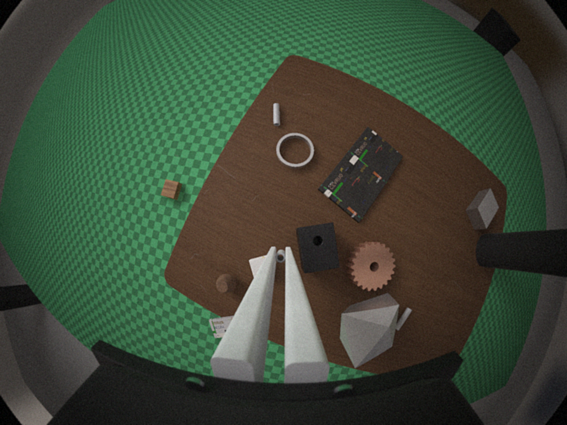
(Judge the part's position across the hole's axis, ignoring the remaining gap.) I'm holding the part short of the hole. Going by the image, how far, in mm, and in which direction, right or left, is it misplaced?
33 mm, left
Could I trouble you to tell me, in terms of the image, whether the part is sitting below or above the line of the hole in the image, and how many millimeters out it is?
Below, 11 mm
